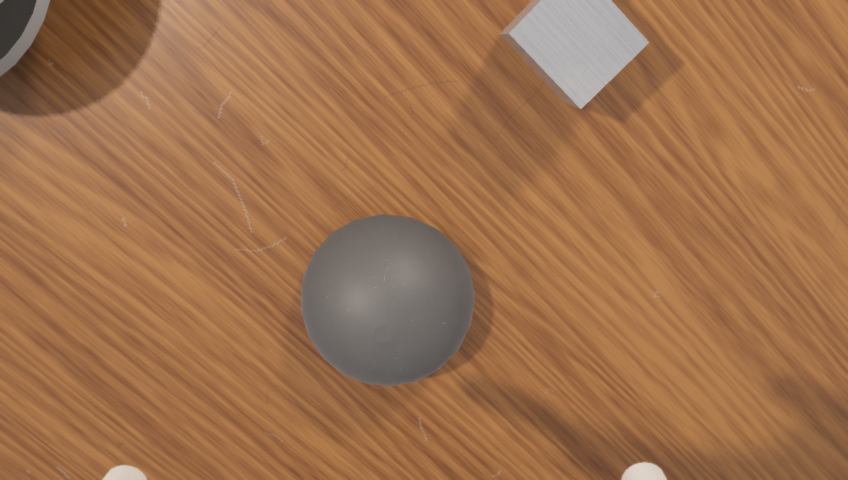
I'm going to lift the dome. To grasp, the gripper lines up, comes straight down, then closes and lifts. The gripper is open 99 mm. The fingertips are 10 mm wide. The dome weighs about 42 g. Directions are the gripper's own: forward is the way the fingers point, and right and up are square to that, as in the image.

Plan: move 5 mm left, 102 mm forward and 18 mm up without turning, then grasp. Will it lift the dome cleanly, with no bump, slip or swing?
No

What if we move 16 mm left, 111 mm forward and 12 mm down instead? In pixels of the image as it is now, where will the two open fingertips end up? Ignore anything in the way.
[230, 321] and [492, 319]
